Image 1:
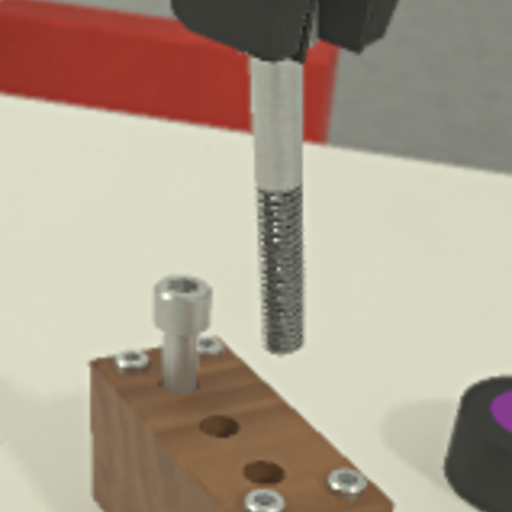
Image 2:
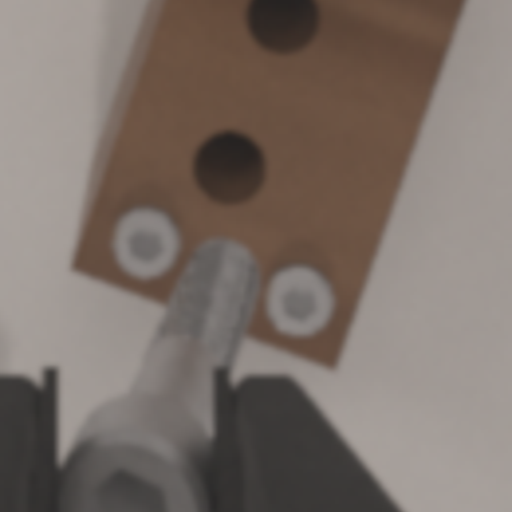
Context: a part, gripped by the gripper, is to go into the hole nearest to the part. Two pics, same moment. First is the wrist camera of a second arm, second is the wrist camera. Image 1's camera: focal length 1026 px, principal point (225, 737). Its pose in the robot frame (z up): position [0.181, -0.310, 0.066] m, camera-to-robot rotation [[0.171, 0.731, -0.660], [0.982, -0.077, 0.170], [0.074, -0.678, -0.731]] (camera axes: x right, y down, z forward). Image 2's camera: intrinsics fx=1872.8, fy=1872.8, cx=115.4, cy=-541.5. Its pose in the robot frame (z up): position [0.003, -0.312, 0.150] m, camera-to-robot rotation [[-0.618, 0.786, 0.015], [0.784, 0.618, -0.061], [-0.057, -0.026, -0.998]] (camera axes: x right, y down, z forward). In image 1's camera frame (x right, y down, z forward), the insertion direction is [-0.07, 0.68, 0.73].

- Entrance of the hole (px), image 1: (263, 472)
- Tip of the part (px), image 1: (283, 344)
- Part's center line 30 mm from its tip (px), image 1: (276, 100)
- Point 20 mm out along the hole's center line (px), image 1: (278, 347)
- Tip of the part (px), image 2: (223, 276)
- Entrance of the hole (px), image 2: (229, 167)
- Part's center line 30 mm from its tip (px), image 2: (161, 433)
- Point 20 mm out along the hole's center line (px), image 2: (230, 256)
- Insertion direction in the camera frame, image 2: [0.06, 0.03, 1.00]
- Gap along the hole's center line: 21.1 mm
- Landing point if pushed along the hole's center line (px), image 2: (223, 180)
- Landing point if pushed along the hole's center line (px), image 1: (267, 477)
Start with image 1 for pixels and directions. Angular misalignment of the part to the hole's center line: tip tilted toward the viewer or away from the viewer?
Away
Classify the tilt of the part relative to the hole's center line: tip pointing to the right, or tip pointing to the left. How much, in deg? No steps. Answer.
Right, 7.8°
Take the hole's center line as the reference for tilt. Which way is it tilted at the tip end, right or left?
right
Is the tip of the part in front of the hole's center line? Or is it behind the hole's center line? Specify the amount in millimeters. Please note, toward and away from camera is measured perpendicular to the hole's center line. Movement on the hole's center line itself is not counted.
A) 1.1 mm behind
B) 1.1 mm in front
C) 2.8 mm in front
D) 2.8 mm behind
B
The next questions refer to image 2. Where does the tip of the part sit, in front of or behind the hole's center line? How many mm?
Behind, 1.1 mm
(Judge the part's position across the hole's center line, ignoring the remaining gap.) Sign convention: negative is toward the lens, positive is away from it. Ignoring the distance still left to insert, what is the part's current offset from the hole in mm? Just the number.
1.1
